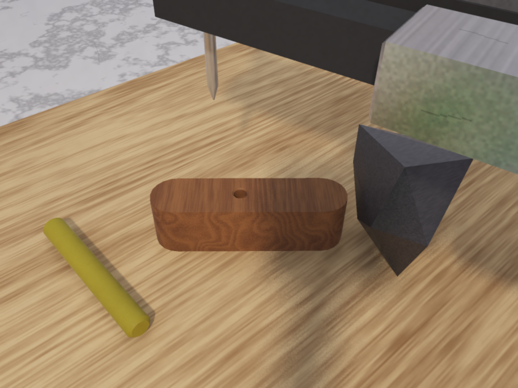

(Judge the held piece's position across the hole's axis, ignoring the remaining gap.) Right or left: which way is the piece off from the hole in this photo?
It's off to the left.
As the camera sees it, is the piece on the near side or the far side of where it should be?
the far side
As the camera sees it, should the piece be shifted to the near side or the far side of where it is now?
the near side
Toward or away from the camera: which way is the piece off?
Away from the camera
